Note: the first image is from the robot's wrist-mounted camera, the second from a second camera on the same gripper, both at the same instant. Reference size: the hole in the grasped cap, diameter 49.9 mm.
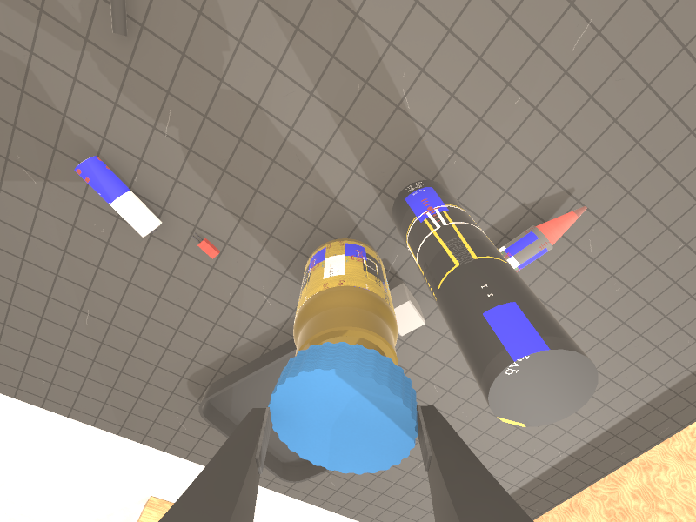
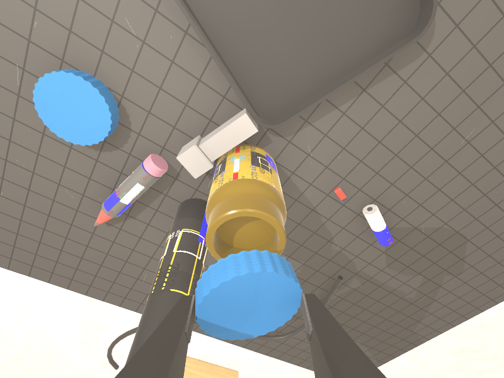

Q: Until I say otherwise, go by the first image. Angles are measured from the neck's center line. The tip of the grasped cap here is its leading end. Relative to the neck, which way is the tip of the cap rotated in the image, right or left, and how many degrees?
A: Right, 11 degrees

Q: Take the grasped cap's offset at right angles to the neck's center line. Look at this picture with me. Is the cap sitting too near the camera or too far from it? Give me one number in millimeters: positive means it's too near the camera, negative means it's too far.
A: +9.4 mm

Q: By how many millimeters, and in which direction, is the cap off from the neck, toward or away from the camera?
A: 9.4 mm toward the camera

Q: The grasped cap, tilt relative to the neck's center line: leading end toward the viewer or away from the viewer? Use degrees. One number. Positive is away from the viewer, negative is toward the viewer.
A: 0

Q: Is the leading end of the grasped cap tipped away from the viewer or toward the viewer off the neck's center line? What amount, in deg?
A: 0°

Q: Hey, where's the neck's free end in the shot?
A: (346, 369)

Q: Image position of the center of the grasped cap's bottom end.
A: (346, 396)

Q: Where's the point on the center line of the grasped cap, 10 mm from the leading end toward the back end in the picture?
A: (342, 418)

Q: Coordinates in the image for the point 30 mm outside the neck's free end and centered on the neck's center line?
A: (347, 427)

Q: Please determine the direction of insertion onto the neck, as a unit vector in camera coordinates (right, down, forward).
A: [-0.02, -0.45, 0.89]

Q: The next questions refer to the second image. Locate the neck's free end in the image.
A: (246, 242)

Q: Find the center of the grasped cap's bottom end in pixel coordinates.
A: (246, 286)

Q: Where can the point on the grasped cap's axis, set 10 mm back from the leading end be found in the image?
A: (250, 303)

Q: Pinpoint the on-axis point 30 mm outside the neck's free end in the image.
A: (246, 285)

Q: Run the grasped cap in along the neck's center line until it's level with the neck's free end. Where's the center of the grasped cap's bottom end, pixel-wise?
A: (246, 254)

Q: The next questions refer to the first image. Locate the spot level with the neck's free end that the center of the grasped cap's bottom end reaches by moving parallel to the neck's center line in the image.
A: (346, 354)
